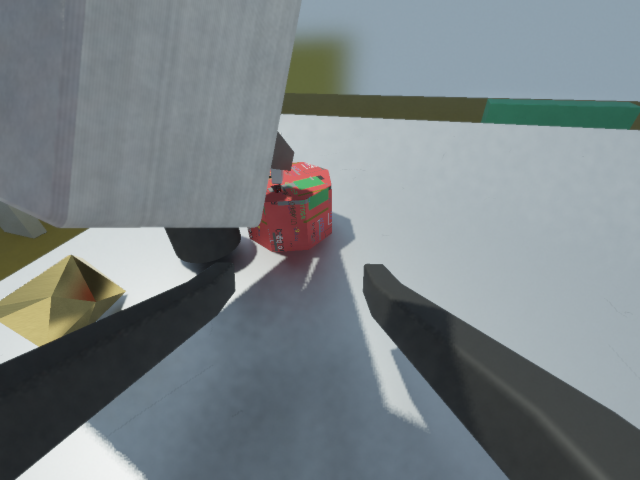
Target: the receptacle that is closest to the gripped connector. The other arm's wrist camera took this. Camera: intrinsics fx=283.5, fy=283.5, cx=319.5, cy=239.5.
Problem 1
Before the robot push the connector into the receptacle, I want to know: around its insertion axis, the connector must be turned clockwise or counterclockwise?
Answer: Counterclockwise

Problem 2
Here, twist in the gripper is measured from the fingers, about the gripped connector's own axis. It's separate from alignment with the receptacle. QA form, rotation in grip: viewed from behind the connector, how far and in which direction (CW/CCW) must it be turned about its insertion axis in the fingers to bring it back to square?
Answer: 30° CW
